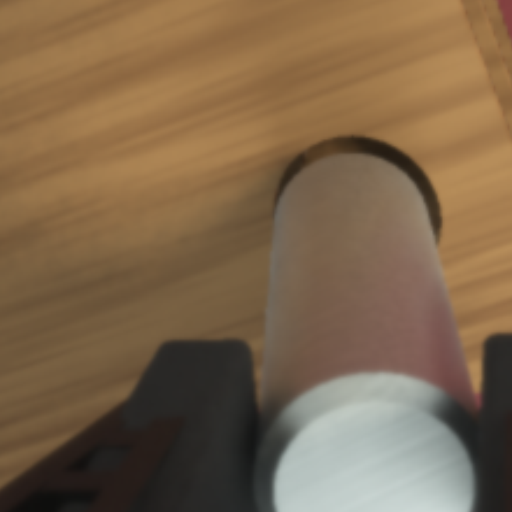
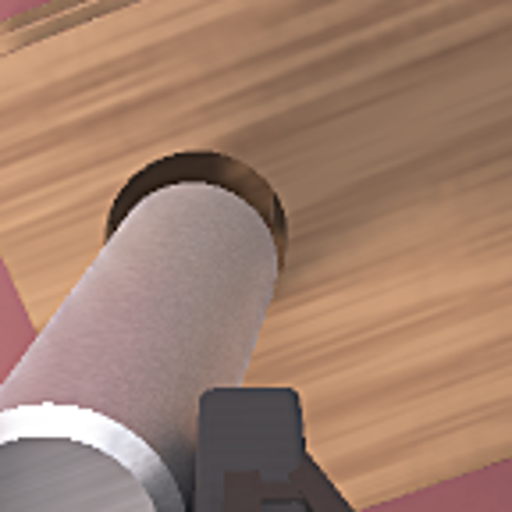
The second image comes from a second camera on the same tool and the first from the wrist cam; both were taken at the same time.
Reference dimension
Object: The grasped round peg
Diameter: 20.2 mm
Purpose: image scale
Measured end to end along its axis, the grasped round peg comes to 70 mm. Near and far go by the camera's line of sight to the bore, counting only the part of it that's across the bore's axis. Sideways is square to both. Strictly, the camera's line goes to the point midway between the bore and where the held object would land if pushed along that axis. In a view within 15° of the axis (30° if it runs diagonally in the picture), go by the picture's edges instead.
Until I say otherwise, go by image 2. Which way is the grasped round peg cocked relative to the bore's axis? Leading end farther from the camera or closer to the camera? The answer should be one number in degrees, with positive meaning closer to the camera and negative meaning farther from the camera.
-2

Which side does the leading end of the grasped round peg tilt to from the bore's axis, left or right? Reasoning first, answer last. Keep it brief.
Leading end at (197,259)
50 mm back along its center line: (111,424)
If it were straight, that would be at (221,429)
The difference has a component of 108.0 px left
At about 11.0 px/mm, that's 108.0 / 11.0 = 9.8 mm
Its tail end leans asin(9.8 / 50) = 11° that way, so its leading end points right
Final answer: Right

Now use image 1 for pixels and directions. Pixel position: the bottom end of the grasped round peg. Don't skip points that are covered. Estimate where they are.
(351,223)

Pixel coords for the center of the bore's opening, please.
(356,219)

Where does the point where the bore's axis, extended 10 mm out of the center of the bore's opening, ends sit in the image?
(343,243)

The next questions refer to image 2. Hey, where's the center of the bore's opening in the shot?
(196,241)

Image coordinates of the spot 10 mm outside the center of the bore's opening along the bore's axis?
(200,266)

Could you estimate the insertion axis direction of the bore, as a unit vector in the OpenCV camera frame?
[-0.05, -0.40, 0.91]

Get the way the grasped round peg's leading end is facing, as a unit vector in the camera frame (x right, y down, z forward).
[0.15, -0.39, 0.91]

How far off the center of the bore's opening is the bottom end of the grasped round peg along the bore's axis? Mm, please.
4.6 mm

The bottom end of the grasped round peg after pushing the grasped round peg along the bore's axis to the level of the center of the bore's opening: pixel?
(196,248)

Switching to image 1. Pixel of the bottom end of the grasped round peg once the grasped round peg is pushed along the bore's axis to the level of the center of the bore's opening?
(357,213)

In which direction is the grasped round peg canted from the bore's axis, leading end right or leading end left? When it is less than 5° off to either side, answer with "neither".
Left
